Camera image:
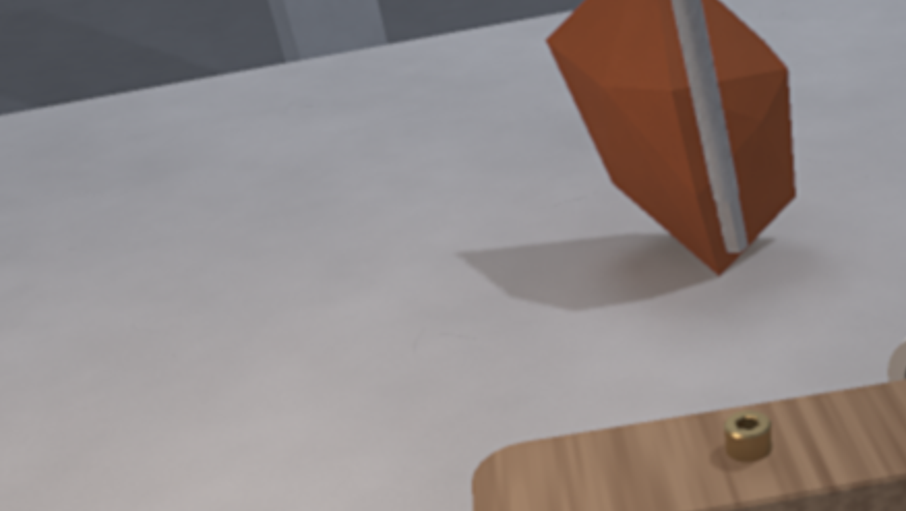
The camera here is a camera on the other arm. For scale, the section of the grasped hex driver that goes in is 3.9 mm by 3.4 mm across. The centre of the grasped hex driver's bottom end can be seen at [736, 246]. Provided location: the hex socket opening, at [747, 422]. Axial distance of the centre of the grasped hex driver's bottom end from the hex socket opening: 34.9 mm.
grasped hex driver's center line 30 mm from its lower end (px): [702, 77]
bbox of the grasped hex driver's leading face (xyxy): [725, 239, 747, 253]
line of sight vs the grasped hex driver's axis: 54 degrees
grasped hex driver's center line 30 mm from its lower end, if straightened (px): [725, 58]
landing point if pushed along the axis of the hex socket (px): [747, 425]
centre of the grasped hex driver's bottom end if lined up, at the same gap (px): [737, 244]

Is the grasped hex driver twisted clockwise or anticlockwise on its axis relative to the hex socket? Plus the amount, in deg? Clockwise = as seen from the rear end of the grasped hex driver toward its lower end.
Hard to tell from this view: probably between 35 degrees clockwise and 5 degrees anticlockwise. A closer look or another angle would help.

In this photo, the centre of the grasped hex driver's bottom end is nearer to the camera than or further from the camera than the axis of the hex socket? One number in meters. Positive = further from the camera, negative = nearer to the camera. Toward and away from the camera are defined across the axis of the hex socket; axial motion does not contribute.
-0.001

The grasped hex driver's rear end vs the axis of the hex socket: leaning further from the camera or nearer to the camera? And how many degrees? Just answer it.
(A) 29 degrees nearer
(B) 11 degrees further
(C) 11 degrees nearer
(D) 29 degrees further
C

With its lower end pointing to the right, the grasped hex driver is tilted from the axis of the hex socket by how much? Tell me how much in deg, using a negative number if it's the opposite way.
+7

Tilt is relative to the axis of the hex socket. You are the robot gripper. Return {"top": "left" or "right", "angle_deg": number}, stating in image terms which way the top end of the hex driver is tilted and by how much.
{"top": "left", "angle_deg": 7}
